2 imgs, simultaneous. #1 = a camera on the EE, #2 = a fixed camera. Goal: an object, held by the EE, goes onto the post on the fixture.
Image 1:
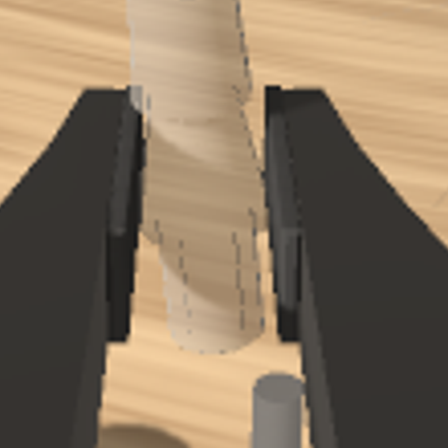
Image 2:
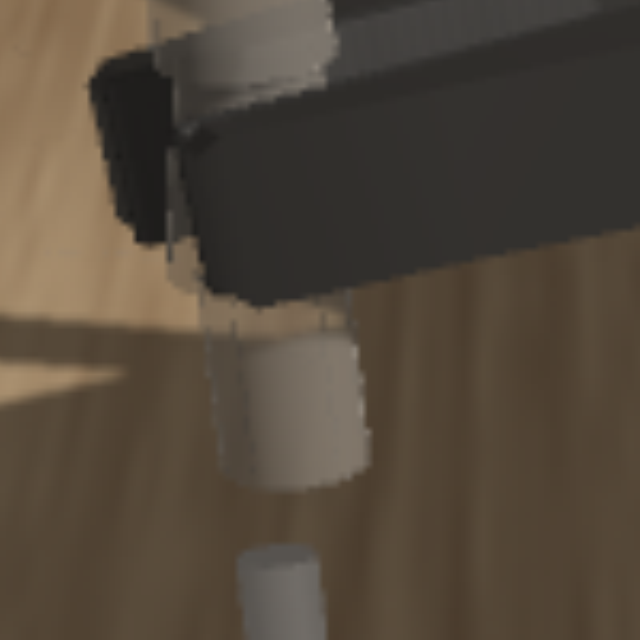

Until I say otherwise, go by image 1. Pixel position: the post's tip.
(279, 387)

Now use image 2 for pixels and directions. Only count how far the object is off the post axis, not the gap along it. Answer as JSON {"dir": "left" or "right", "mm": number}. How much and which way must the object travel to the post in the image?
{"dir": "left", "mm": 2.1}

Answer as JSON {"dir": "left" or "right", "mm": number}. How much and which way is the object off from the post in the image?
{"dir": "right", "mm": 2.1}

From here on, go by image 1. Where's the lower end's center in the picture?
(217, 329)

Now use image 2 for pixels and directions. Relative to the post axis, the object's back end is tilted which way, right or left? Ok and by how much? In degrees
left, 1 deg

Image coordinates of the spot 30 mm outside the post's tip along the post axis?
(229, 150)

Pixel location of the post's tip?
(276, 556)

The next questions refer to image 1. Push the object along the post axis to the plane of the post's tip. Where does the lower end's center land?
(215, 387)

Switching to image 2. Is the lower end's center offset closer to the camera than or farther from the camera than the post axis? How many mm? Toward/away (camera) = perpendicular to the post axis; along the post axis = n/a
closer, 7.0 mm

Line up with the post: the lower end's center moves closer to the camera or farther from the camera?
farther

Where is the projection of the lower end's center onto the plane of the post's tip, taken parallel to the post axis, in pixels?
(309, 580)

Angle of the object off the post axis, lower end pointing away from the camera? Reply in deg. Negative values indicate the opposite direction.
7

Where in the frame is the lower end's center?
(295, 464)

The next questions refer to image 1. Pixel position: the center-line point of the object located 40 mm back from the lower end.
(184, 12)

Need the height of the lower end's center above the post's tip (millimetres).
8.7 mm

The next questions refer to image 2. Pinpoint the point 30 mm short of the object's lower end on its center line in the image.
(245, 60)

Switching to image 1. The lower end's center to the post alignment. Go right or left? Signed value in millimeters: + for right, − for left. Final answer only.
7.3

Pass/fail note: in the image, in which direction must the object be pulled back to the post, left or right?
Right
